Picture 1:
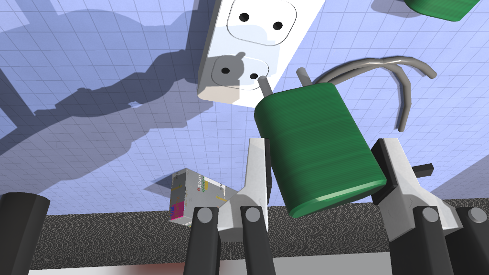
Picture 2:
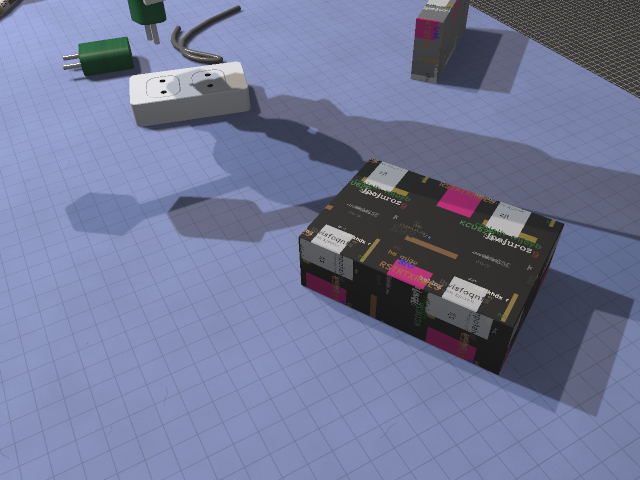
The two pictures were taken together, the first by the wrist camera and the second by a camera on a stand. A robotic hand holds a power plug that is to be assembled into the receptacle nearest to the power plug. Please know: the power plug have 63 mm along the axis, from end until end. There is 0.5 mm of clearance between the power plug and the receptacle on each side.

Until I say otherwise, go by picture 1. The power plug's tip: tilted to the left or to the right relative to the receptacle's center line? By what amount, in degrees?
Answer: Left, 11.8°

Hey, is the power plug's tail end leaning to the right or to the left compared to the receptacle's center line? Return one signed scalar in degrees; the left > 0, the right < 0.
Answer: -11.8

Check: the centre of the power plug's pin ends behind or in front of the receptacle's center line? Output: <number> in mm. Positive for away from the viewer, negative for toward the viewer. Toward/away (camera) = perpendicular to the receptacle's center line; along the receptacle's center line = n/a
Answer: 3

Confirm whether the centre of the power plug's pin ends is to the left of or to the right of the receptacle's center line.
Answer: Right

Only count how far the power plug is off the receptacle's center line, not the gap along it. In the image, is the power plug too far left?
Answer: No

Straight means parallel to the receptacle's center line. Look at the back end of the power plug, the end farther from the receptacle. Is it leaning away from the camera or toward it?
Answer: Away

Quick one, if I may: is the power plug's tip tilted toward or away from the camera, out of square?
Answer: Toward

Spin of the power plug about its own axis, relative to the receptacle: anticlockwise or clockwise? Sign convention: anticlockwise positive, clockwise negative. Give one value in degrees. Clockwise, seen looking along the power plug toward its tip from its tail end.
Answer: 17.7

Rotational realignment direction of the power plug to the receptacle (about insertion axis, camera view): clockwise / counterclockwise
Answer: clockwise
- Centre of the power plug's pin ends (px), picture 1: (281,74)
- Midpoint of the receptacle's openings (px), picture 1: (261,21)
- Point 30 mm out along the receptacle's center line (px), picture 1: (266,61)
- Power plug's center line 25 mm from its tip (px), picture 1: (300,117)
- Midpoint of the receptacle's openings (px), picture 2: (163,86)
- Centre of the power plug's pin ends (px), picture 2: (153,42)
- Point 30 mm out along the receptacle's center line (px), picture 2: (155,53)
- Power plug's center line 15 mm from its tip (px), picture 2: (149,22)
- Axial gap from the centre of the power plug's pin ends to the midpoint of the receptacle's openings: 37 mm
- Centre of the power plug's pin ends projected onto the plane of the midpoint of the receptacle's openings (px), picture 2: (162,82)
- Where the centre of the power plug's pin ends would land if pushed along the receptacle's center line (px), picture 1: (272,24)
